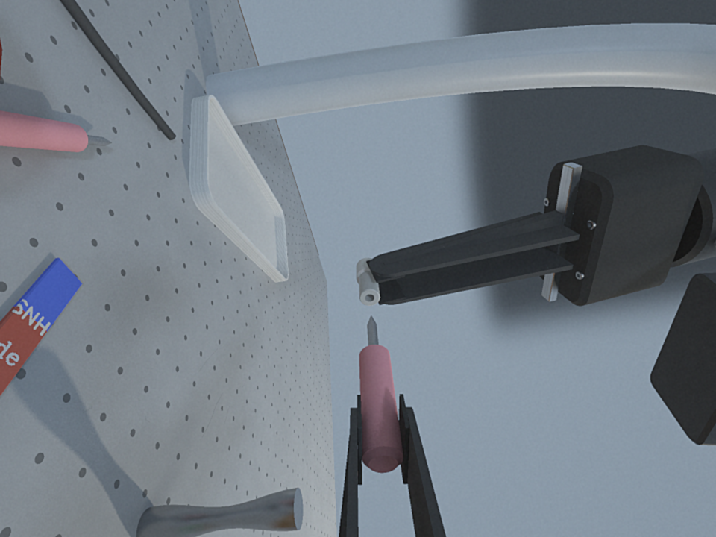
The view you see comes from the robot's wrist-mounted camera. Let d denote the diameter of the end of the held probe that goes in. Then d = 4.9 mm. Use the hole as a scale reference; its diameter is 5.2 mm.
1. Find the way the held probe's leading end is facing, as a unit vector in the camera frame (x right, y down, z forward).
[-0.02, -0.51, 0.86]
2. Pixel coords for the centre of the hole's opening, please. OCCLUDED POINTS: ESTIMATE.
x=369, y=297
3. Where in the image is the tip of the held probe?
x=371, y=316
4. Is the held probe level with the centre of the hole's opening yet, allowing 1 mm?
No
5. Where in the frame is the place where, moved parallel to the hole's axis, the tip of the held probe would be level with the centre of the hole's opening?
x=369, y=296
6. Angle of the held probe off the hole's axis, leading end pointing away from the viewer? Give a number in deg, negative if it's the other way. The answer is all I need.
0.0
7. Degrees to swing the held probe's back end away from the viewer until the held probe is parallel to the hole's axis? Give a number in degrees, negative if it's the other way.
0.0
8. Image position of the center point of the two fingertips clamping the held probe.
x=379, y=420
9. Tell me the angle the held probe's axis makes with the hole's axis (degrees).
0.0 deg
